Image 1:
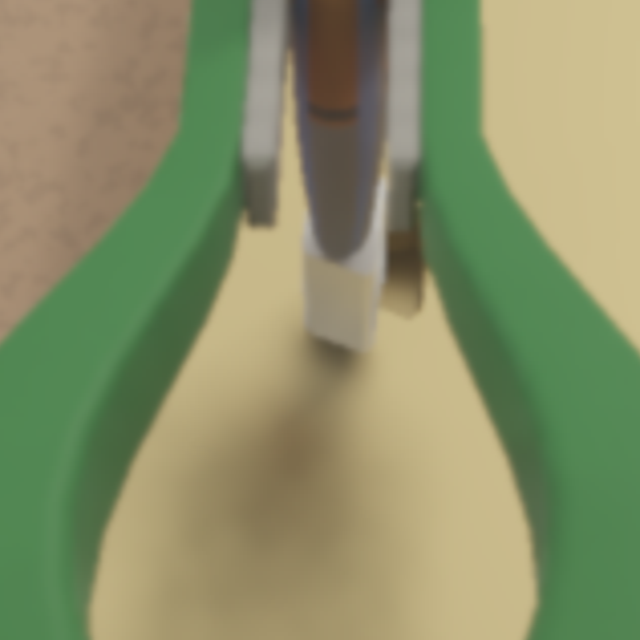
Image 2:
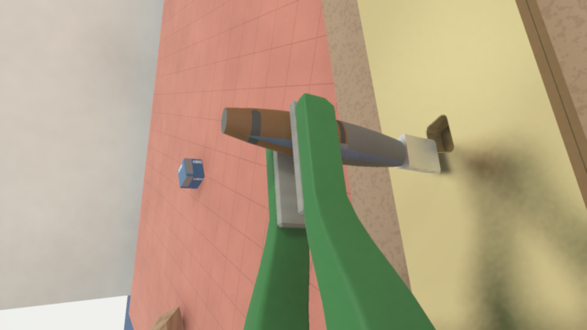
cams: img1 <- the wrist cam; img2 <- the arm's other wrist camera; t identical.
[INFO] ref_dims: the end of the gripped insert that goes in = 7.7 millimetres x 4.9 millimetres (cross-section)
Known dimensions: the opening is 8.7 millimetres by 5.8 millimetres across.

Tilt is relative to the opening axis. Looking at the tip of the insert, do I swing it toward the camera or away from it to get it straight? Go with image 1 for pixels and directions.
Away

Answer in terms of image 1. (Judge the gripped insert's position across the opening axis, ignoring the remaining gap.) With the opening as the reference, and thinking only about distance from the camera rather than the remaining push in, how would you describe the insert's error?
Closer to the camera than the target

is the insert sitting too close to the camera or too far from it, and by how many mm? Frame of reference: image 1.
too close to the camera, 4.9 mm

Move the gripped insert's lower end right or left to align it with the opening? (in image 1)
Right

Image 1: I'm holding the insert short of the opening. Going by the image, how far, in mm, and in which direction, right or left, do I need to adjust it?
2.4 mm, right

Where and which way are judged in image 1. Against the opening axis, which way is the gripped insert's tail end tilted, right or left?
Left

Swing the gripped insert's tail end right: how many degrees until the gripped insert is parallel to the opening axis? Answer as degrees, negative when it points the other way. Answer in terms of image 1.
5

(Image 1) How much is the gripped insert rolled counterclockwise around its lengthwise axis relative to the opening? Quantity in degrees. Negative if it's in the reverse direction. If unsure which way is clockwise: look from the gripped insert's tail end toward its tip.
0
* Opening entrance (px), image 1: [385, 257]
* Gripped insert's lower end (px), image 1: [343, 304]
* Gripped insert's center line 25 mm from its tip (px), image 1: [341, 70]
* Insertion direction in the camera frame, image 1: [-0.18, 0.60, 0.78]
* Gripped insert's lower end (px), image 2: [429, 159]
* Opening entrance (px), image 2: [438, 136]
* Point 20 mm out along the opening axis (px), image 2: [376, 124]
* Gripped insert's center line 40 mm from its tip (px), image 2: [268, 128]
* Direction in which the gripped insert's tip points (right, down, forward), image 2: [0.88, 0.13, 0.46]
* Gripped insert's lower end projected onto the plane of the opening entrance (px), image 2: [433, 159]
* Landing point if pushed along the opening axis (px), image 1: [341, 314]

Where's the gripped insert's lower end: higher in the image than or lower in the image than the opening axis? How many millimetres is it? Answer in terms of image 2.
Lower, 5.4 mm

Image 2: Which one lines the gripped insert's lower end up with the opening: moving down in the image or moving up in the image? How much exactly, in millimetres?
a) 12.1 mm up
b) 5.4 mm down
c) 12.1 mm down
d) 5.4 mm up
d
